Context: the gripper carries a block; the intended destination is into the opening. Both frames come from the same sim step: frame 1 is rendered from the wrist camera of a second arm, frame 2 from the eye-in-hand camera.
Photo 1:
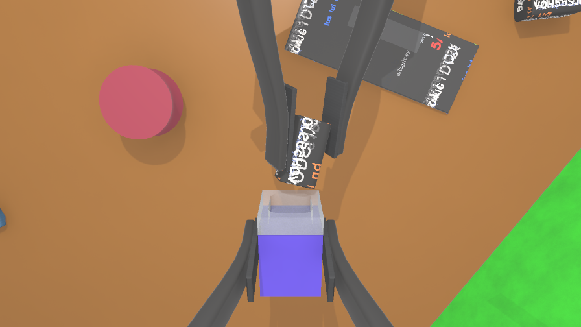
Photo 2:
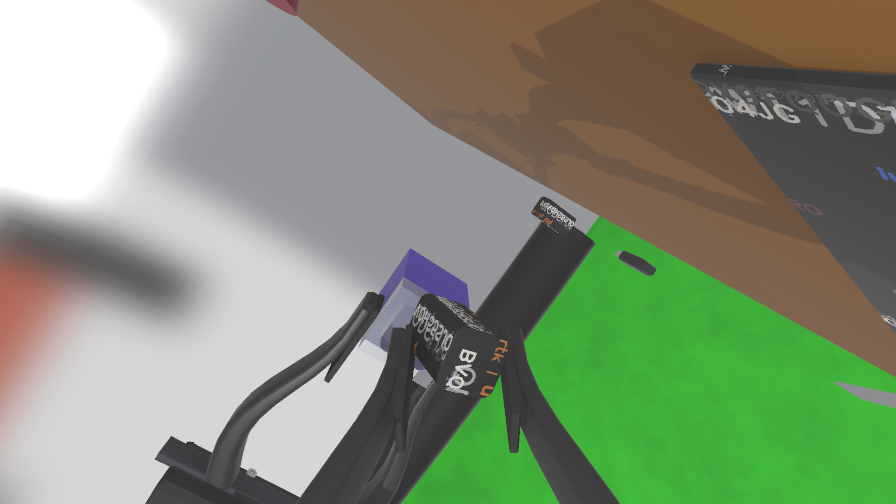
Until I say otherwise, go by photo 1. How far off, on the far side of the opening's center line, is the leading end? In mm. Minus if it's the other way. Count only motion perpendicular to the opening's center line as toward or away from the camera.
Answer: 11.7

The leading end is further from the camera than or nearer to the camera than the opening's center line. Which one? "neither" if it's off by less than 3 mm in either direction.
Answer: further

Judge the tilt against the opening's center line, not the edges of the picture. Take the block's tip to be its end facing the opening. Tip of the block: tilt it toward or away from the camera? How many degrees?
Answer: Away, 16°

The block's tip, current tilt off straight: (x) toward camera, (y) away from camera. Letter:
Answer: x

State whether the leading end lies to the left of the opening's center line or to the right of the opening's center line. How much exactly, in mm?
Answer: right, 1.7 mm

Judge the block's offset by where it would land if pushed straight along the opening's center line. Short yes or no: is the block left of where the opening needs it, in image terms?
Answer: No

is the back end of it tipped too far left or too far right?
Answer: right

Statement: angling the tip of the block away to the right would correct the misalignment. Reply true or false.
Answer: true

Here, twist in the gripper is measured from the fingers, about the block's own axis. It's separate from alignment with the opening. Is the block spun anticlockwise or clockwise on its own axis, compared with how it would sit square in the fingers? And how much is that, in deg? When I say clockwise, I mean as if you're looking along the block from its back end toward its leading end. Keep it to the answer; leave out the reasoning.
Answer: clockwise, 25°

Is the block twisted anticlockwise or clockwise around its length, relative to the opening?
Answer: anticlockwise

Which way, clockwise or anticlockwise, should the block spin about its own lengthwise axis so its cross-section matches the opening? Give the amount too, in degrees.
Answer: clockwise, 9°
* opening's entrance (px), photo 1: [290, 202]
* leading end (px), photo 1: [294, 182]
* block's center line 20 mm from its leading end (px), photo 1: [303, 144]
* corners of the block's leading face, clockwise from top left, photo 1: [273, 175], [307, 183], [316, 190], [278, 181]
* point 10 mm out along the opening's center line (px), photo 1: [290, 183]
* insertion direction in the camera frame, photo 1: [0.00, 0.94, 0.34]
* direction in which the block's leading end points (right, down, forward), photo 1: [-0.25, 0.97, 0.07]
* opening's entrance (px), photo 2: [414, 339]
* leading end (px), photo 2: [436, 324]
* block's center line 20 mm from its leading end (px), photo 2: [458, 346]
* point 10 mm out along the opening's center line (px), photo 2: [412, 353]
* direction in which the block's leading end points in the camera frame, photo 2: [-0.35, -0.22, 0.91]
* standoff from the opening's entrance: 5.6 mm
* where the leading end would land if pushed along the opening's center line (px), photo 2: [436, 317]
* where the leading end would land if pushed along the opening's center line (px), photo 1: [294, 192]
